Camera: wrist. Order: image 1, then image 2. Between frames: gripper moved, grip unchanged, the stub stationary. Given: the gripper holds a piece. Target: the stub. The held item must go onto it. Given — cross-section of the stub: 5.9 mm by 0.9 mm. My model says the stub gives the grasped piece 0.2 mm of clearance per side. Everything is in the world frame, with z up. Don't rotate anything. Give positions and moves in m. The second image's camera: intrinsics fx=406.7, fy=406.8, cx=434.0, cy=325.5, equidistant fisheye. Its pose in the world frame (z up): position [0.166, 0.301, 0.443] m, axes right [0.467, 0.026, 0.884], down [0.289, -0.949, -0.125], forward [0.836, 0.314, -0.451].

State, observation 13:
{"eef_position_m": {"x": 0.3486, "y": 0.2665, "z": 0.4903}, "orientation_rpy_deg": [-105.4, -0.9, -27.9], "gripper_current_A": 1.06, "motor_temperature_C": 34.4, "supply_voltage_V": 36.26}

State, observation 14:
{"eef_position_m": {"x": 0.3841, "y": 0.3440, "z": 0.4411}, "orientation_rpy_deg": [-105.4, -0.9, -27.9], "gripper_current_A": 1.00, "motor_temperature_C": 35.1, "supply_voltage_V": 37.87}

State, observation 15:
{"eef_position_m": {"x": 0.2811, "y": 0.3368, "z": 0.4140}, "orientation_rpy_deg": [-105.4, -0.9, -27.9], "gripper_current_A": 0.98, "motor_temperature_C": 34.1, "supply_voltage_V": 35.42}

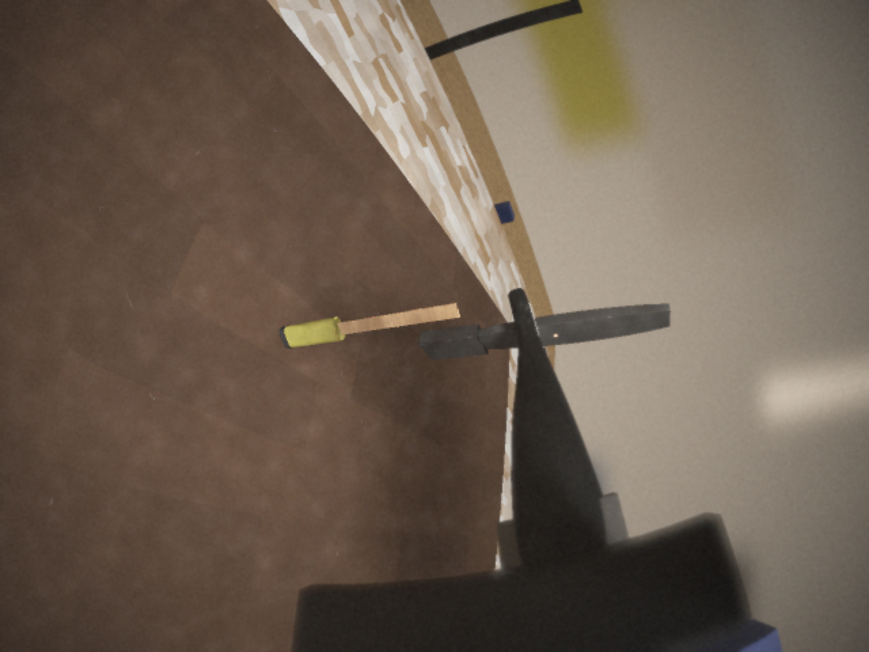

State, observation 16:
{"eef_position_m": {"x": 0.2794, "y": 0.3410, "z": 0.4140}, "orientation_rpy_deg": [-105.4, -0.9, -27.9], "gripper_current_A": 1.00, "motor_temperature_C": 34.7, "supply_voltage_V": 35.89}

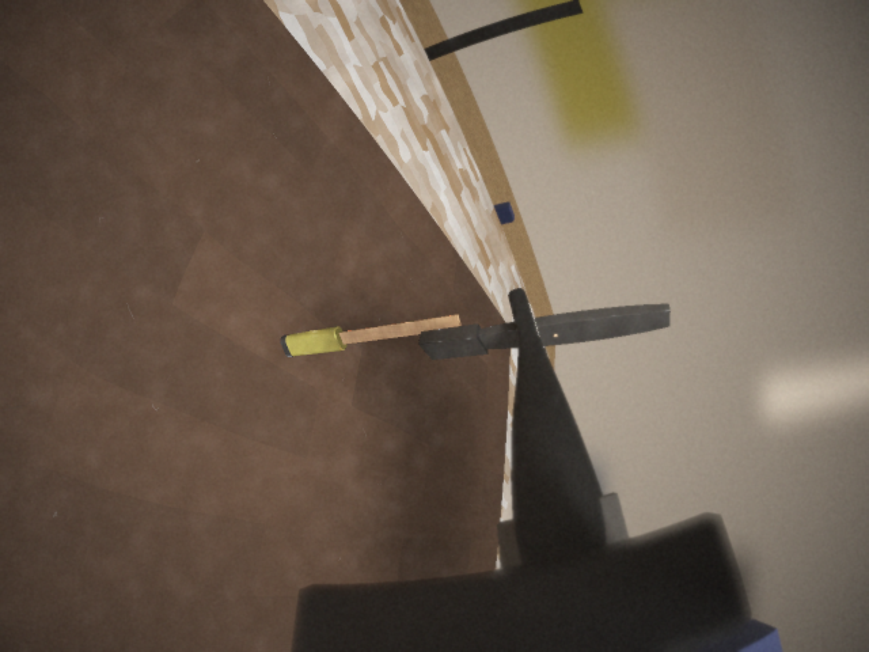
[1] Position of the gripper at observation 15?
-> {"x": 0.2811, "y": 0.3368, "z": 0.4140}
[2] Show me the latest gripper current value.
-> 1.00 A
